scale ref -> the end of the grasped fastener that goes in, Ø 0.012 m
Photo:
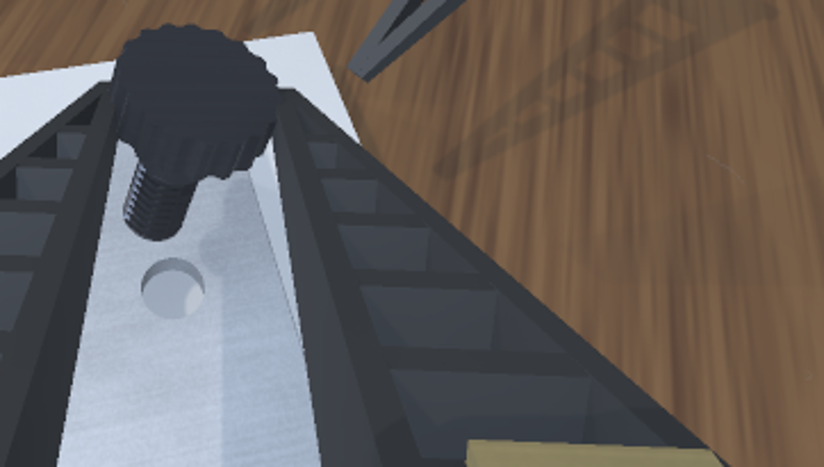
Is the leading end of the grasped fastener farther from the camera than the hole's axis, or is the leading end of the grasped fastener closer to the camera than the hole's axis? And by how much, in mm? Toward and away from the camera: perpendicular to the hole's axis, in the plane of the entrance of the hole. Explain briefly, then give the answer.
Lower end at [152, 216], hole at [172, 287]
Gap along the axis ≈ 28.4 mm
Pushed straight in, it lands at [153, 286]
Its miss has a component of 1.2 px farther from the camera
Scale that way ≈ 4.55 px/mm
Offset = 1.2 / 4.55 = 0.3 mm
=> farther, 0.3 mm

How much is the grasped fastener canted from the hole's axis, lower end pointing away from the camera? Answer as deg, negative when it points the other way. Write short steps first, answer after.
Lower end at [152, 216]
30 mm back along its center line: [191, 105]
If it were straight, that would be at [150, 122]
The difference has a component of 20.6 px farther from the camera
At about 4.85 px/mm, that's 20.6 / 4.85 = 4.2 mm
Its top leans asin(4.2 / 30) = 8° that way, so its lower end points closer to the camera
=> -8

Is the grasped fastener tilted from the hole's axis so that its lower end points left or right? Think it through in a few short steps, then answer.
Lower end at [152, 216]
30 mm back along its center line: [191, 105]
If it were straight, that would be at [150, 122]
The difference has a component of 40.8 px right
At about 5.93 px/mm, that's 40.8 / 5.93 = 6.9 mm
Its top leans asin(6.9 / 30) = 13° that way, so its lower end points left
=> left

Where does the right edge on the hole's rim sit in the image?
[204, 287]

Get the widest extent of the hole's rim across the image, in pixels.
64 px

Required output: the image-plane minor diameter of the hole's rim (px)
61 px

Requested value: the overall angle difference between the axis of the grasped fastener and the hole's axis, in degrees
16 deg
